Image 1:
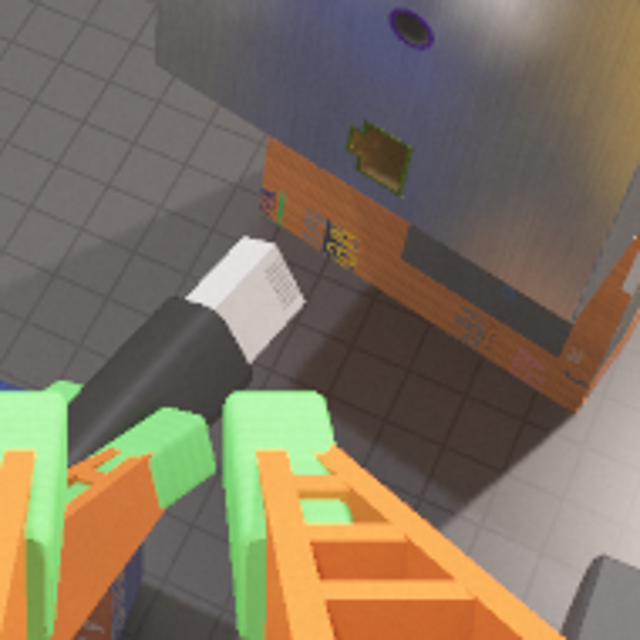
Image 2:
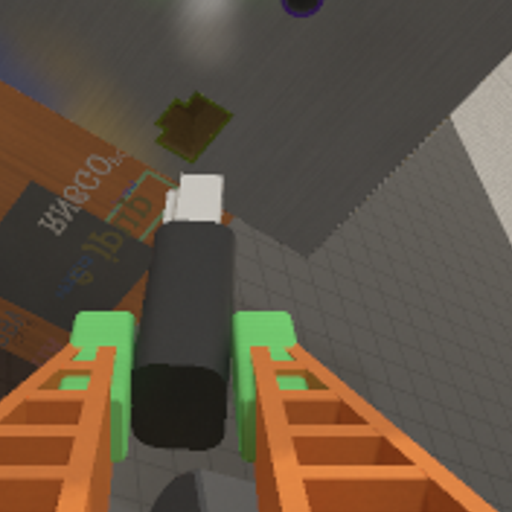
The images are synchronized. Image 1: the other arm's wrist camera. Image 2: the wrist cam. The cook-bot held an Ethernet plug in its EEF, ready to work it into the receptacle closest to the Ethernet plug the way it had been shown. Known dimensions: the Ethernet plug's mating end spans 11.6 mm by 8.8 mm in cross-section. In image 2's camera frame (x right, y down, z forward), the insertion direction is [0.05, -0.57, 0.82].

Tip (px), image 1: (275, 268)
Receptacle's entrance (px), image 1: (383, 158)
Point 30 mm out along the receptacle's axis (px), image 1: (272, 289)
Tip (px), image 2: (201, 203)
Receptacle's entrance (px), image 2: (194, 128)
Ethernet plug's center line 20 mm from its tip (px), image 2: (192, 280)
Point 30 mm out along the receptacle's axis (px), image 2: (187, 225)
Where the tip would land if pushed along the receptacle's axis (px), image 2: (207, 109)
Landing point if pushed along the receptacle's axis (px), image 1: (384, 139)
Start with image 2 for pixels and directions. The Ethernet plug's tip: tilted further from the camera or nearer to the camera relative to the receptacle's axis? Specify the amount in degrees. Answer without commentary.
1° further
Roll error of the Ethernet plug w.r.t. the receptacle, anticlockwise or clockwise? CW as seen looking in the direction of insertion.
Anticlockwise
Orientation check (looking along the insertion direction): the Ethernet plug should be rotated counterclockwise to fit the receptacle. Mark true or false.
False
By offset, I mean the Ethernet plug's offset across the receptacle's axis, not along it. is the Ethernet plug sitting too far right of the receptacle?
yes
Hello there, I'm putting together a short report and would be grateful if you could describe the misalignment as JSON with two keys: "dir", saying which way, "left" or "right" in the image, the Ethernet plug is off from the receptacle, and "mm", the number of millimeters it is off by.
{"dir": "right", "mm": 2.2}
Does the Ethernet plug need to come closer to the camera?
No.
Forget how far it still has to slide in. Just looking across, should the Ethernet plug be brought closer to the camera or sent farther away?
farther away
